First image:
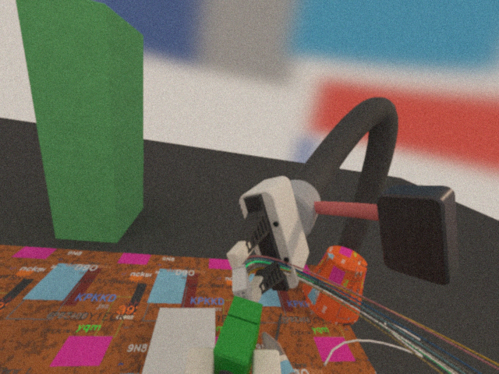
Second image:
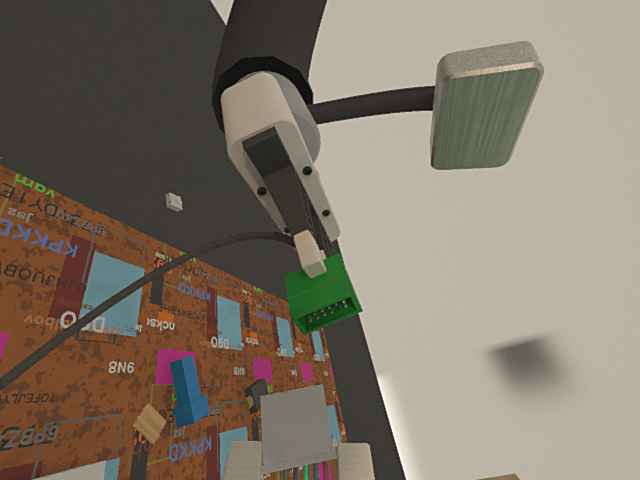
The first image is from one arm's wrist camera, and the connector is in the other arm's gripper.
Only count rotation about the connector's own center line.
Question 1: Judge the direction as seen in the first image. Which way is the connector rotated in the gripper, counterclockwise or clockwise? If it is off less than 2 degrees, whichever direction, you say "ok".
clockwise
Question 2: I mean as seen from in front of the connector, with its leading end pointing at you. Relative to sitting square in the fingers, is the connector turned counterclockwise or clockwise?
clockwise
